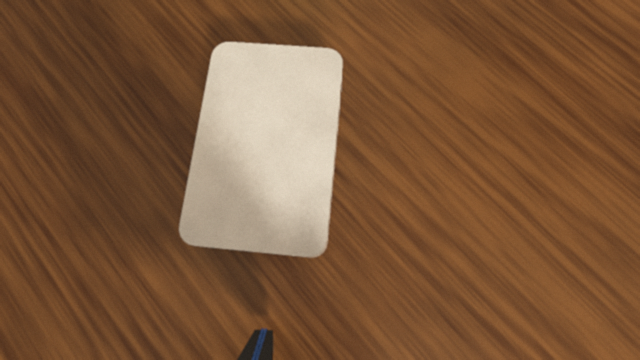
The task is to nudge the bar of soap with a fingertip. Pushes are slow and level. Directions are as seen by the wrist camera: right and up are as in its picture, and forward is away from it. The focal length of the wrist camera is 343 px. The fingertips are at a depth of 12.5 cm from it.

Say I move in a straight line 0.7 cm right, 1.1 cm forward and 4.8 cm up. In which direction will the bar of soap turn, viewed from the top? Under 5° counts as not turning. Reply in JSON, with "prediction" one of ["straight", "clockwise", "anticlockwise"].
{"prediction": "anticlockwise"}

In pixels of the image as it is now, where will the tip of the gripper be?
(287, 202)

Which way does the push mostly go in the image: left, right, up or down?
up

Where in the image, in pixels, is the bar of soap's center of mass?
(270, 150)
